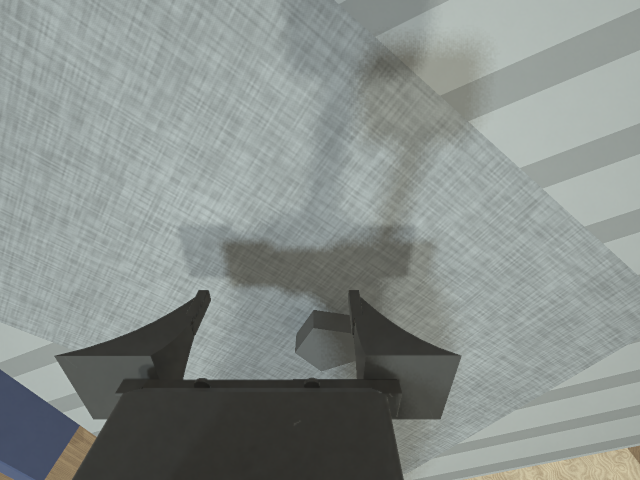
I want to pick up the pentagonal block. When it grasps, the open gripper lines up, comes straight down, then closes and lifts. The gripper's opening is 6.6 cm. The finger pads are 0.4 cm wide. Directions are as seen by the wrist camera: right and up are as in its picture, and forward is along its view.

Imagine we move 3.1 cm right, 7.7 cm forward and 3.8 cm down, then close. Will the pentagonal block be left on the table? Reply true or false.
false

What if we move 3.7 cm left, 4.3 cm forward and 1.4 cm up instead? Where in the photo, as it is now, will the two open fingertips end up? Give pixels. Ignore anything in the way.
(174, 260) and (282, 260)

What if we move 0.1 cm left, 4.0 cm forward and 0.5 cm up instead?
(231, 275) and (340, 275)

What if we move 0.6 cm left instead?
(197, 294) and (334, 294)

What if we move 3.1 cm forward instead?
(229, 285) and (343, 285)

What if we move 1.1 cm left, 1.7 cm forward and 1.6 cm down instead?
(199, 319) and (323, 319)
